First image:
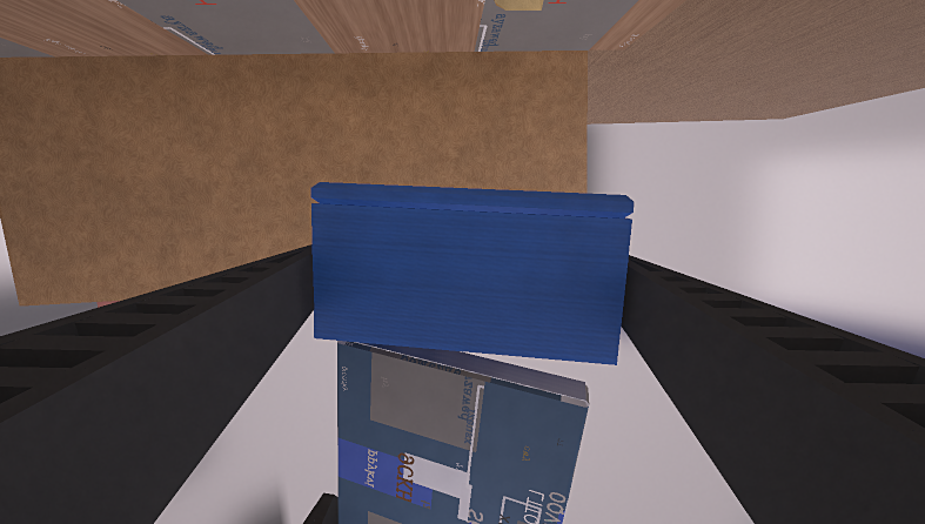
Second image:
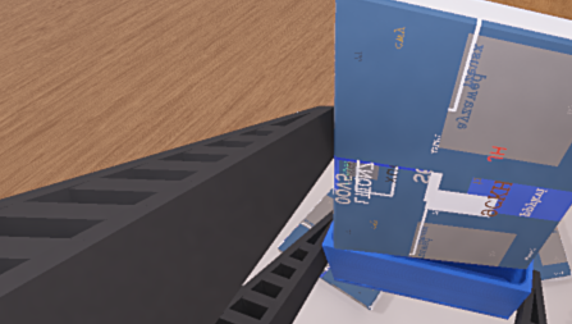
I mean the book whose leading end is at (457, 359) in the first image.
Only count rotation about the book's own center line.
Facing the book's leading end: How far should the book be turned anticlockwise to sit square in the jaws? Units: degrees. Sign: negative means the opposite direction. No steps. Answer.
1.6
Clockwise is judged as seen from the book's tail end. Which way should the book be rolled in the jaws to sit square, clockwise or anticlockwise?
Clockwise
